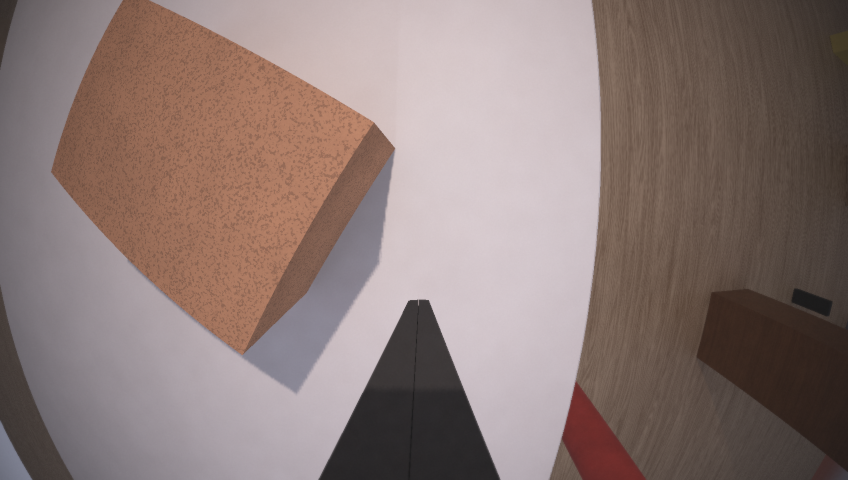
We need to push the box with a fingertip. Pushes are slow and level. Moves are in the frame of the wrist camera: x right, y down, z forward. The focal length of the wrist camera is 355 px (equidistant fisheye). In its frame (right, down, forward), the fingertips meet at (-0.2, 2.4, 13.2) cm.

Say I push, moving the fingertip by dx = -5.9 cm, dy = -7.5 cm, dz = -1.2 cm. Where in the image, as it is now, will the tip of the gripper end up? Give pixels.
(265, 107)

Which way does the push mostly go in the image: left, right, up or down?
up

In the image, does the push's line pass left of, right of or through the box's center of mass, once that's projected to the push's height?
Right of it

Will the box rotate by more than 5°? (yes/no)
yes
